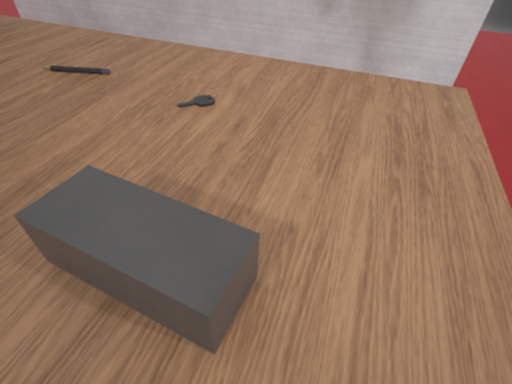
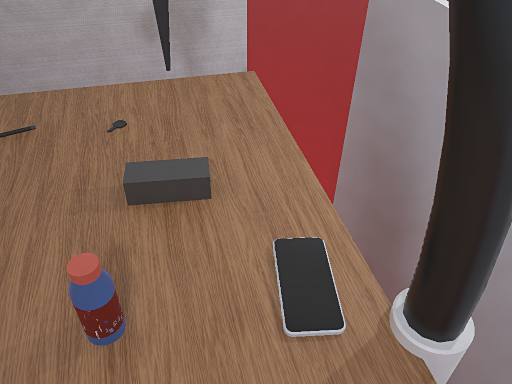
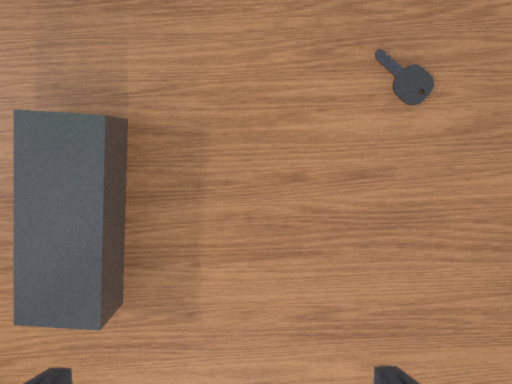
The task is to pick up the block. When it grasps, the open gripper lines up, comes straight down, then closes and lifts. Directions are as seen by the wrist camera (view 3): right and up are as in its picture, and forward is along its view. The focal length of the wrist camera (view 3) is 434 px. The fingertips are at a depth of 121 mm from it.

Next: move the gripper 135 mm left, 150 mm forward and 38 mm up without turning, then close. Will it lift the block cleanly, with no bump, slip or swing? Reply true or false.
false
